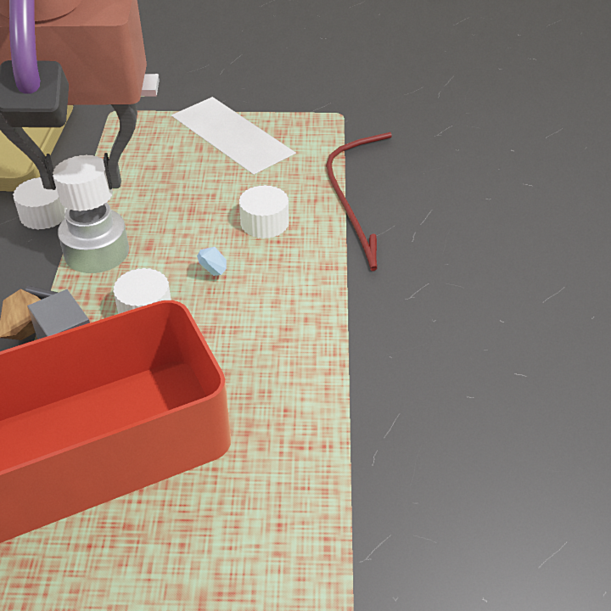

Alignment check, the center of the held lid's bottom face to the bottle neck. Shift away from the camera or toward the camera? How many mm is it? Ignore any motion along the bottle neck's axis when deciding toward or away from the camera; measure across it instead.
Toward, 1.7 mm

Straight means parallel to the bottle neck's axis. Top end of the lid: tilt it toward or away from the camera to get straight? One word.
toward

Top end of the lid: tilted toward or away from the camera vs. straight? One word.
away

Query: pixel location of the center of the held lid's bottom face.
[86, 195]

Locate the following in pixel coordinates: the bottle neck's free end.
[87, 211]

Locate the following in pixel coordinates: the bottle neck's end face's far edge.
[84, 198]

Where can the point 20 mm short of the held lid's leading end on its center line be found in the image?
[80, 173]

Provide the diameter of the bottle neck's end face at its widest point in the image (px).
44 px

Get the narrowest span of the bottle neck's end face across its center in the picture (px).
26 px

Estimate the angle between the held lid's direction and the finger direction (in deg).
6 deg

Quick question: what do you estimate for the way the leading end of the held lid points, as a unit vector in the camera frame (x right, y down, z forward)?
[0.05, 0.75, 0.66]

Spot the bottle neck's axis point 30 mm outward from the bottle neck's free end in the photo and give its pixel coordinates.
[80, 179]

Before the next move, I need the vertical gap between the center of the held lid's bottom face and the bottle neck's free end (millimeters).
13.4 mm

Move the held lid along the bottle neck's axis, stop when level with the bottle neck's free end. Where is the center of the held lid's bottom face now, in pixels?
[89, 209]

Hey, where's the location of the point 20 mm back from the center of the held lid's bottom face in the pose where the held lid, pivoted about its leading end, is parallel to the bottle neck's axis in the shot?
[81, 173]
